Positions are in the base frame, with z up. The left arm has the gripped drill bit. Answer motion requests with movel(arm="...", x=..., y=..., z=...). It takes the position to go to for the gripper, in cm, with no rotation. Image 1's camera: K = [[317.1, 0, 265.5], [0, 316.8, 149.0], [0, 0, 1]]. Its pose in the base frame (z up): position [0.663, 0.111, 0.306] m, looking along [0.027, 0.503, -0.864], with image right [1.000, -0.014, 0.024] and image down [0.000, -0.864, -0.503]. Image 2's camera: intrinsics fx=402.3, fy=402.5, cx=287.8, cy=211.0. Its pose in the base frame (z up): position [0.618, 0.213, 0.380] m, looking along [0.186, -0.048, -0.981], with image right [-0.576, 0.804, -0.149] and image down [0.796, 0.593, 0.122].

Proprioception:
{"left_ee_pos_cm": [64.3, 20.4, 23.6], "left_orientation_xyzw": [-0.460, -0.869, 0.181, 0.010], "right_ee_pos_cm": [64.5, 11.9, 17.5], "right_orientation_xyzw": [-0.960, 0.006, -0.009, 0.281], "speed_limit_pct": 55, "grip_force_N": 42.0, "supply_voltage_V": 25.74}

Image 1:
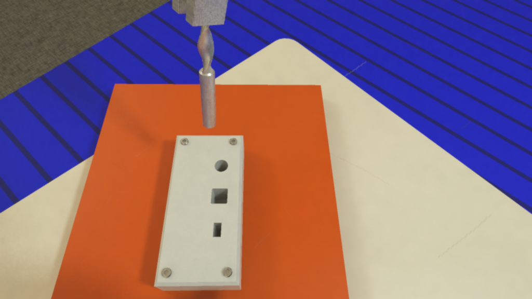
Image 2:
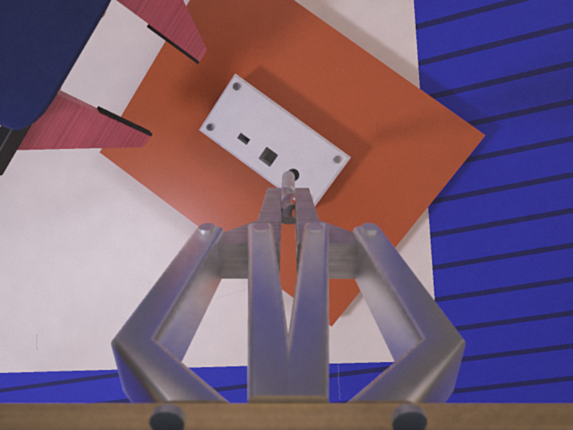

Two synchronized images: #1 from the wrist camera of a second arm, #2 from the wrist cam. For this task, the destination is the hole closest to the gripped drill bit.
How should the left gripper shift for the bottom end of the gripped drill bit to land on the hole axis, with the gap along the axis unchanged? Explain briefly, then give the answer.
Now at [64.3, 20.4, 23.6]
Move by [0.2, -0.2, 0.0]
x: 64.3 + 0.2 = 64.5
y: 20.4 - 0.2 = 20.2
z: 23.6 + 0.0 = 23.6
Answer: movel(arm="left", x=64.5, y=20.2, z=23.6)

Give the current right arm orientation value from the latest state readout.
[-0.960, 0.006, -0.009, 0.281]

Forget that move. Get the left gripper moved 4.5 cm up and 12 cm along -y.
movel(arm="left", x=64.3, y=8.4, z=28.1)
